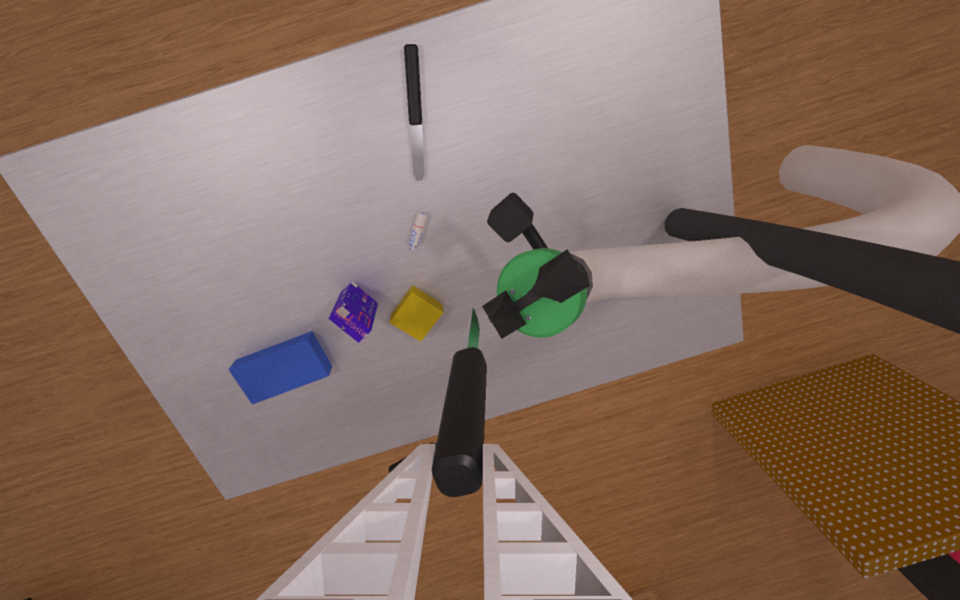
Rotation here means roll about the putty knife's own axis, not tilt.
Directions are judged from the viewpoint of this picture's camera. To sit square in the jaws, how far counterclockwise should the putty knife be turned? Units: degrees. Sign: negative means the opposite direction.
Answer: -17.9
